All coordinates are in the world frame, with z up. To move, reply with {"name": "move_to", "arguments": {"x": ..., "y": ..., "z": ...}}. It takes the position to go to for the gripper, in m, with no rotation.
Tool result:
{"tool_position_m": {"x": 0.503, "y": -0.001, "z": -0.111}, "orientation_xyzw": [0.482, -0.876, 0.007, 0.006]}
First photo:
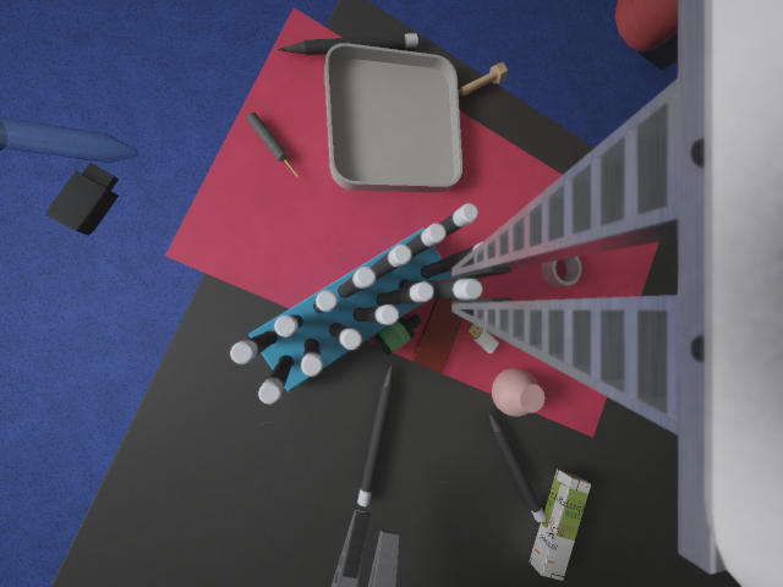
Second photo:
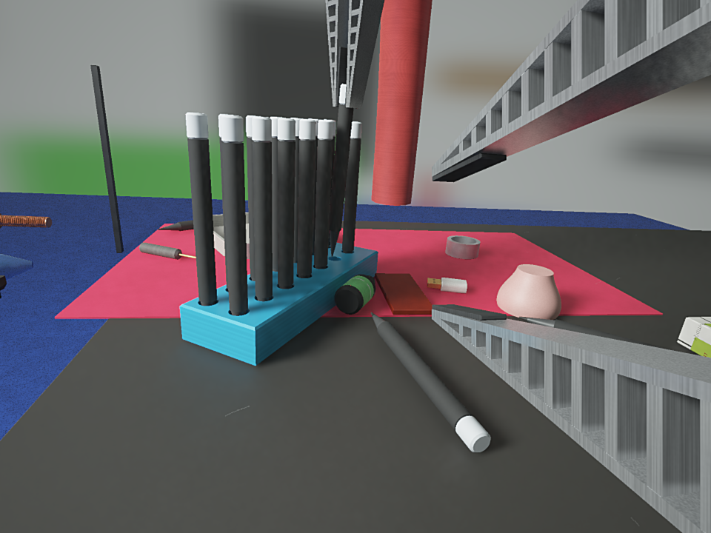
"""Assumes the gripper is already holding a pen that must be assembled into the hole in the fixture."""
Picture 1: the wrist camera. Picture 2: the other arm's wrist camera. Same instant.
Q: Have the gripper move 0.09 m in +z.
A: {"name": "move_to", "arguments": {"x": 0.503, "y": -0.001, "z": -0.021}}
